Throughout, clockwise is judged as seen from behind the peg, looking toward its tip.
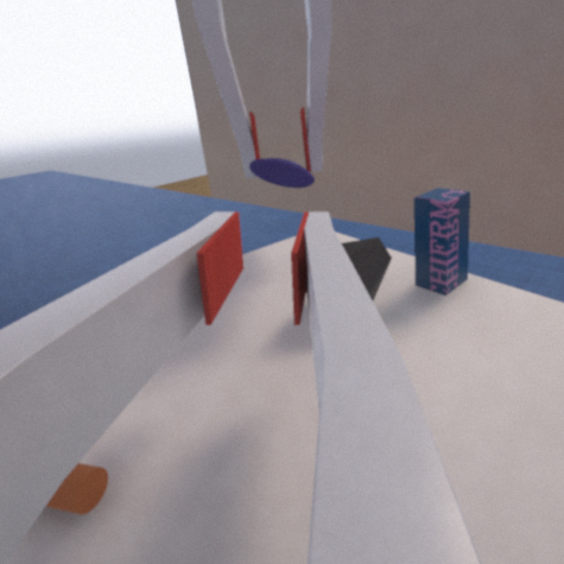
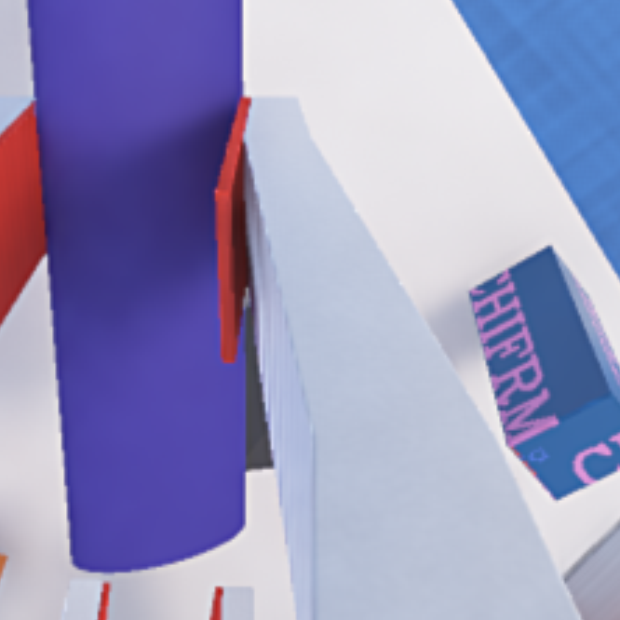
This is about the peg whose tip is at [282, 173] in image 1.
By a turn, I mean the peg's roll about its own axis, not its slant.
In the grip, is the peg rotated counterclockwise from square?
yes
